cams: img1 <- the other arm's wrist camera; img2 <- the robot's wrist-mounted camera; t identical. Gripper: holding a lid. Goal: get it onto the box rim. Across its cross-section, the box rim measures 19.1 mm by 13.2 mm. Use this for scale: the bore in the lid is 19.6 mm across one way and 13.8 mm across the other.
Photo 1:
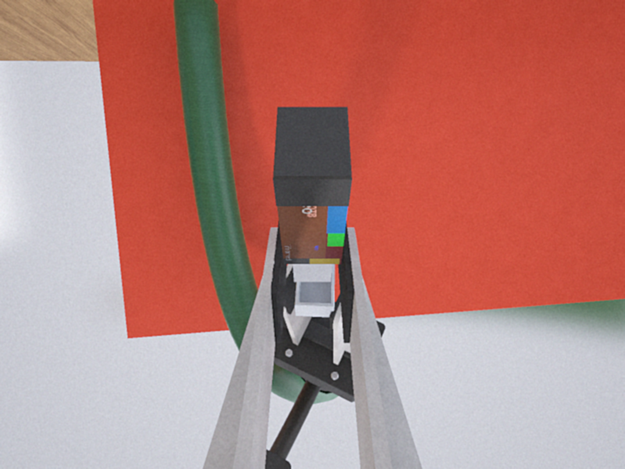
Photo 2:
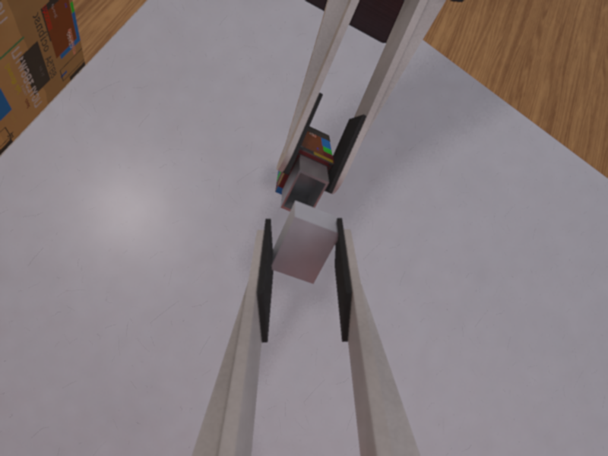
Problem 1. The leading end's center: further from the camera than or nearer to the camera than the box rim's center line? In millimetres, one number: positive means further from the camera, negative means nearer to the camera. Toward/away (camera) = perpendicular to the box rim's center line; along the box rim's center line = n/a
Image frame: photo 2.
3.3

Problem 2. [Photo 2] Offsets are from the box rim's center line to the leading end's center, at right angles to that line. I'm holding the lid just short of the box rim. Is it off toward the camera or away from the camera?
It's off away from the camera.

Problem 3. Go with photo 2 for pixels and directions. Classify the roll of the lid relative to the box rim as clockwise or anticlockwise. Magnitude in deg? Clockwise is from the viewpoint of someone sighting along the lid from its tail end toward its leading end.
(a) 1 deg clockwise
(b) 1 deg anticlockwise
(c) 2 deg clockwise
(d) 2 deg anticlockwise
d

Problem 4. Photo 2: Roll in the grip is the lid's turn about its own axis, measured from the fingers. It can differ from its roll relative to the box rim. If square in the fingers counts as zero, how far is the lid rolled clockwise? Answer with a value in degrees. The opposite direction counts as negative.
24

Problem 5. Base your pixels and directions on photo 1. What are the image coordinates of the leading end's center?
[315, 281]

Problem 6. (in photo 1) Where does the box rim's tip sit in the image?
[312, 258]

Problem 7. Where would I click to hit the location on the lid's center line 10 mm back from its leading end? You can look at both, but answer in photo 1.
[315, 291]

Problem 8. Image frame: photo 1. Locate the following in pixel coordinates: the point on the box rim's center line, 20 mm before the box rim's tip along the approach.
[312, 281]

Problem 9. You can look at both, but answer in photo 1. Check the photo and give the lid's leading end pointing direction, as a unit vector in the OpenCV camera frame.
[0.00, -0.52, -0.85]

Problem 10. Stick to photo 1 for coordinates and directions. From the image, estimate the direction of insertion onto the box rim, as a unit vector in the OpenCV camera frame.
[0.00, -0.52, -0.85]

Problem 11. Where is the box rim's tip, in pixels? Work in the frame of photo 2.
[304, 195]

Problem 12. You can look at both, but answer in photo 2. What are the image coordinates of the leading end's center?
[304, 233]

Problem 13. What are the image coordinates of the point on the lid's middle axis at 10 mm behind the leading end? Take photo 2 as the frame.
[304, 248]

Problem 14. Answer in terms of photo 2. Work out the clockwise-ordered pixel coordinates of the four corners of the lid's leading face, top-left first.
[295, 200], [337, 216], [312, 264], [272, 250]

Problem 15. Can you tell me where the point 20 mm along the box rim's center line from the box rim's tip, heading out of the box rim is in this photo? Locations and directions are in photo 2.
[304, 217]

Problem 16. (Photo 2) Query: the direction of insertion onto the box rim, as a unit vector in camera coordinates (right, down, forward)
[0.00, -0.49, 0.87]

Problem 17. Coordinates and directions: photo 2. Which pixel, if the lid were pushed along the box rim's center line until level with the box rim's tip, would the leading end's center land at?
[304, 202]

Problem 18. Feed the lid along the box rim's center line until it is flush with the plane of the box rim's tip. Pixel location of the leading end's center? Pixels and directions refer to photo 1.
[315, 251]
